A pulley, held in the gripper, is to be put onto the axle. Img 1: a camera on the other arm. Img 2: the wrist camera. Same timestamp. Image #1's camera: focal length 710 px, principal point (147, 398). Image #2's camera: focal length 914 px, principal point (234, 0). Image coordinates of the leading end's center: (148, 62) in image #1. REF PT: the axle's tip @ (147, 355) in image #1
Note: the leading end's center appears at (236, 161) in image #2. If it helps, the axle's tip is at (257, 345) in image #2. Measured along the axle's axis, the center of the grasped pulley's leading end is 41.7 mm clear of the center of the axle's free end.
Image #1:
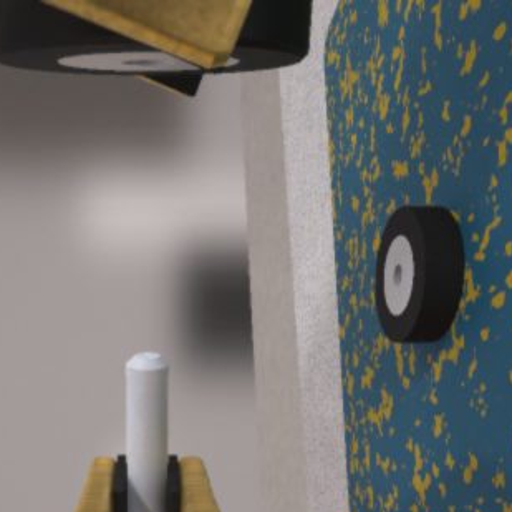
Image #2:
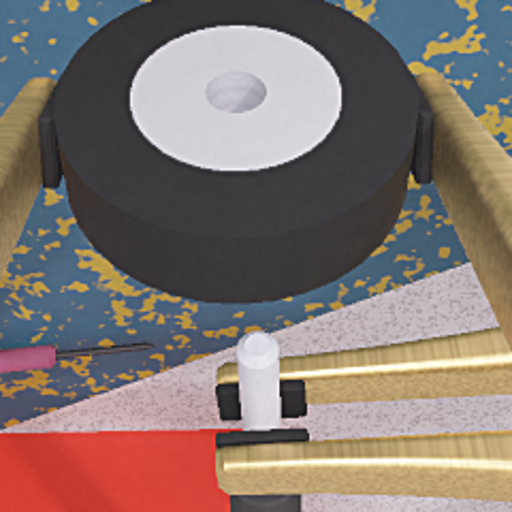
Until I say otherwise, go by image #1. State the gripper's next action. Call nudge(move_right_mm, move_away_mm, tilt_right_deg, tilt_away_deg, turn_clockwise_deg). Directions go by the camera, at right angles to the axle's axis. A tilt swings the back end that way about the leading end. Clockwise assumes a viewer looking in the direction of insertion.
nudge(-0.1, -1.3, 0, 2, 0)

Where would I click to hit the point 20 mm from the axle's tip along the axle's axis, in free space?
(147, 223)

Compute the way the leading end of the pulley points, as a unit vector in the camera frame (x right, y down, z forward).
[0.00, 0.94, 0.34]

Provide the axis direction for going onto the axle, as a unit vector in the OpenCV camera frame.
[0.00, 0.95, 0.31]

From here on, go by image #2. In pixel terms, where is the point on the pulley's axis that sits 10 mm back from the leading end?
(236, 104)

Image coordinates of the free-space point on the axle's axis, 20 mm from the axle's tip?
(252, 265)

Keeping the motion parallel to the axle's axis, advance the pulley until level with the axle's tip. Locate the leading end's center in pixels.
(248, 344)

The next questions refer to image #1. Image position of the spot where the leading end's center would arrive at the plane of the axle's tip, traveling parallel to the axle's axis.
(148, 353)
